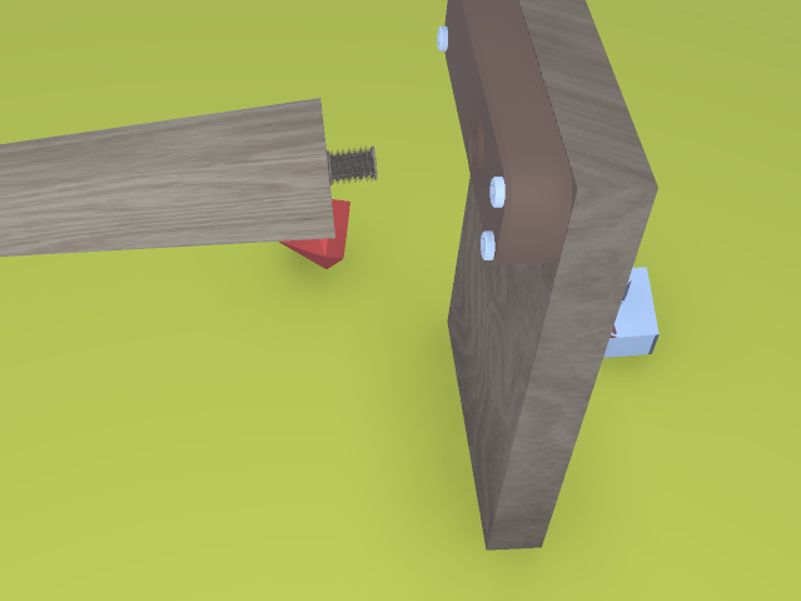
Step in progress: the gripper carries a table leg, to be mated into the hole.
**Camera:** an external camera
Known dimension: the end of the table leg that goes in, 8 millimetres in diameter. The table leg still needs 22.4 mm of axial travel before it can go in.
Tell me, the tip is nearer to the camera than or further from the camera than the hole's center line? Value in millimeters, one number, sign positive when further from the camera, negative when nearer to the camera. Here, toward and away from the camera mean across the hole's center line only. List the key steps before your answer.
Tip at (375, 163), hole at (473, 147)
Gap along the axis ≈ 22.4 mm
Pushed straight in, it lands at (475, 162)
Its miss has a component of 2.6 px nearer to the camera
Scale that way ≈ 0.84 px/mm
Offset = 2.6 / 0.84 = 3.1 mm
So: -3.1
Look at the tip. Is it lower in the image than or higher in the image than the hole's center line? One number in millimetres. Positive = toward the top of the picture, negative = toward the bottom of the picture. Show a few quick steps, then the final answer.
Tip at (375, 163), hole at (473, 147)
Gap along the axis ≈ 22.4 mm
Pushed straight in, it lands at (475, 162)
Its miss has a component of 14.8 px toward the bottom of the picture
Scale that way ≈ 4.5 px/mm
Offset = 14.8 / 4.5 = 3.3 mm
So: -3.3
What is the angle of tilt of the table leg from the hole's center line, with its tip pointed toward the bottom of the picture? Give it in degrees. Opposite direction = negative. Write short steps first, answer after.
Tip at (375, 163)
50 mm back along its center line: (148, 186)
If it were straight, that would be at (144, 164)
The difference has a component of 21.5 px toward the bottom of the picture
At about 4.65 px/mm, that's 21.5 / 4.65 = 4.6 mm
Its back end leans asin(4.6 / 50) = 5° that way, so its tip points toward the top of the picture
So: -5
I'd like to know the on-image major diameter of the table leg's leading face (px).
35
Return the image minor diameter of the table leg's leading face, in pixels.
1
